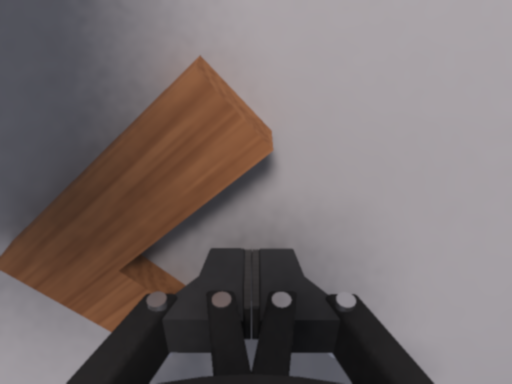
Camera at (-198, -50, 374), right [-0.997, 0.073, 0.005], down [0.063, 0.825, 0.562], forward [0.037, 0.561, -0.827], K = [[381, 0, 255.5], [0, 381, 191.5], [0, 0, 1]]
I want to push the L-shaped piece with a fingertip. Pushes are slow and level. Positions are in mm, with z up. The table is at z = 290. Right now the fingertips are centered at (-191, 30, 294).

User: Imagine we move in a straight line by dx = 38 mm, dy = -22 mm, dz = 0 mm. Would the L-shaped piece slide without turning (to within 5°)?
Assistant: No.

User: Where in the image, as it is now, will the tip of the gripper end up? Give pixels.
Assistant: (100, 214)

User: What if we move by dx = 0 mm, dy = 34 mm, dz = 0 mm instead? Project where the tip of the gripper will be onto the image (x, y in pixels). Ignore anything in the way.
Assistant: (259, 336)

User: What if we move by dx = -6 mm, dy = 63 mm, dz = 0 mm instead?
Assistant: (280, 382)

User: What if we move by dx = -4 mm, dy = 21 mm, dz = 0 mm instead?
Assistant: (268, 311)

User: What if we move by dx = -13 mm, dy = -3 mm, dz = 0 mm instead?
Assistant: (297, 255)
